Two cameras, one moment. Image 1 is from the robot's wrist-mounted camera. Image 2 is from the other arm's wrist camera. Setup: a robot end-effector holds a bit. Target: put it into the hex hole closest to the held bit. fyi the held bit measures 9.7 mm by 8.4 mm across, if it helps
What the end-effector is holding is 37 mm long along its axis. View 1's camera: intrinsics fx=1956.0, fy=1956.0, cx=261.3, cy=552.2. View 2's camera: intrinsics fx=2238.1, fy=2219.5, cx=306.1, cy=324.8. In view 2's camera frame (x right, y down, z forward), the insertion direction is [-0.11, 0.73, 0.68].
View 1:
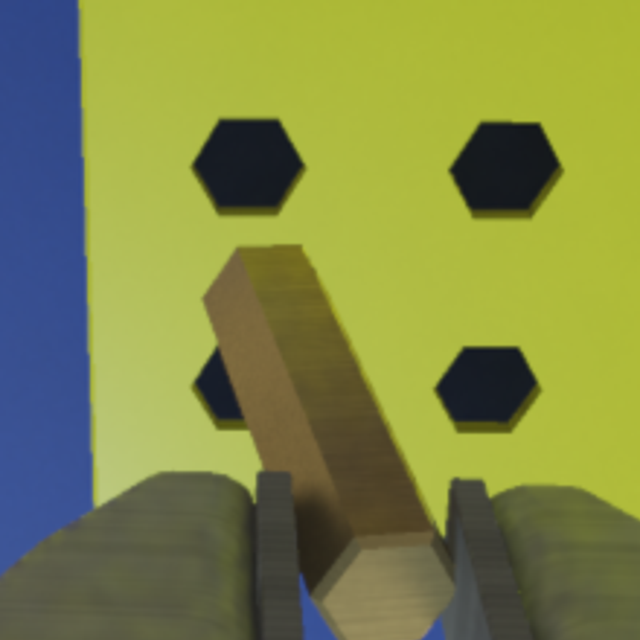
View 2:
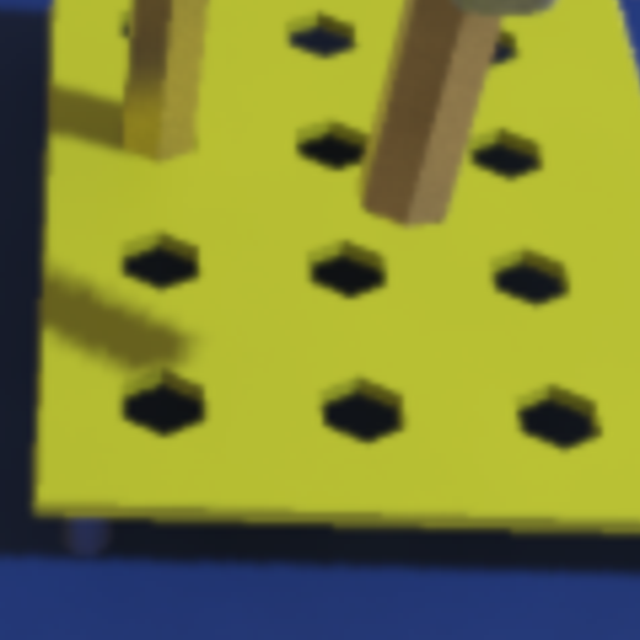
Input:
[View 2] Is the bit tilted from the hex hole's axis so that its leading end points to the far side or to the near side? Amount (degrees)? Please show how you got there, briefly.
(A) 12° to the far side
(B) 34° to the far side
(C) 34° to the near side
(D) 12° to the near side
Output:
If it were straight, the bit would be seen about 51° from end-on
It's seen about 63° from end-on
Its tail end leans 63 - 51 = 12° to the far side, so its leading end points to the near side
Final answer: D

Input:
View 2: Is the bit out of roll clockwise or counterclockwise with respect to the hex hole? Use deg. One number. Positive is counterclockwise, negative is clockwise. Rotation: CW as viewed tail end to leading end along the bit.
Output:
-2

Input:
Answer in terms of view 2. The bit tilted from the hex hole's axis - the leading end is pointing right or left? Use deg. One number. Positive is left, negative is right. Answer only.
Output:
4

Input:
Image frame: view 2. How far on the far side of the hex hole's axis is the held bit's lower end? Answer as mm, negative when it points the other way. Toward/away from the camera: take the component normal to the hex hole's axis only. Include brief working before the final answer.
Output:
View 2: leading end at (399, 207), hex hole at (362, 409)
View 1: leading end at (263, 292), hex hole at (248, 168)
Let g be the gap along the axis, d the offset away from view 2's camera, and s the offset to the right in view 2
s ≈ -0.1 mm
In view 2 it looks 20.1 mm out along the axis: 0.71 g + 0.7 d = 20.1
In view 1 it looks 0.9 mm across the axis (right is positive): 0.97 d - 0.25 s = 0.9
Solving: g = 27.4 mm, d = 0.9 mm
Final answer: 0.9

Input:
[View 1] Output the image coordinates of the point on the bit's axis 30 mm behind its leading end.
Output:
(361, 526)

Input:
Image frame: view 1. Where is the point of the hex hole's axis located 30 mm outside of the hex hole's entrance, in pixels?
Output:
(252, 305)

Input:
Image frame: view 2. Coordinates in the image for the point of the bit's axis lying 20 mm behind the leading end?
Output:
(449, 22)

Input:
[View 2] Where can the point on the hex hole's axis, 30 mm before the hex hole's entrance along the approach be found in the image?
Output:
(403, 192)

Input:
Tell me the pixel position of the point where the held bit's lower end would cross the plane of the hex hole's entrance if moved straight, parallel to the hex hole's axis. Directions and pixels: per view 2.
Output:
(362, 403)

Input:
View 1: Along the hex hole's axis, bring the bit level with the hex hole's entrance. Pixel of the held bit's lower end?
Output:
(259, 168)

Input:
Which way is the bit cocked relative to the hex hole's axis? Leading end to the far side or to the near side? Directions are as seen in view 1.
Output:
Near side

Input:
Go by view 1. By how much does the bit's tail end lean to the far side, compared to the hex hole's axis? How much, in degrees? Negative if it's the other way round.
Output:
7

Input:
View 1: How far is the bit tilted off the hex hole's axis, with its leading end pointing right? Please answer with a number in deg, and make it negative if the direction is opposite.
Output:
-11

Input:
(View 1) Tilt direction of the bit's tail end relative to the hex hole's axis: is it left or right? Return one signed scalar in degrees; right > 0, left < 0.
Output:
11
